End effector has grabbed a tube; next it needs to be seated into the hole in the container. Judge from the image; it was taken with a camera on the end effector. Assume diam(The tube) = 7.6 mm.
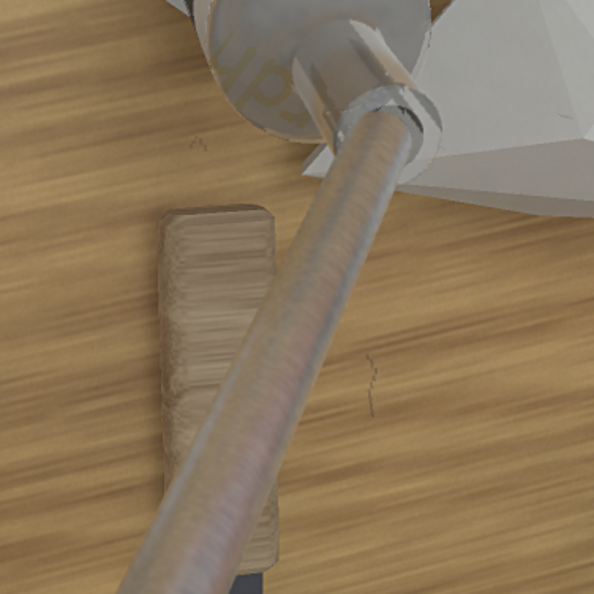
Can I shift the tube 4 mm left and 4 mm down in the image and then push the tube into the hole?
Not yet. That move goes the wrong way. Tilt the tube's back end 23 deg right and 6 deg up in the image, pivoting on its tip. Shift the tube 4 mm right and 4 mm down in the image. Then slide it straight in.
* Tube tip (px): (378,141)
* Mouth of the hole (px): (388,139)
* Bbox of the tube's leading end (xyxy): [346, 111, 411, 170]
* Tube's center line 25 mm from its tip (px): (332,242)
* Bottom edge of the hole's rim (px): (384,172)
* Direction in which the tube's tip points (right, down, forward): [0.37, -0.53, 0.76]
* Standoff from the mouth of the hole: 12 mm
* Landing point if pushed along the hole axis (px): (356,107)
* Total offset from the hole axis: 6 mm
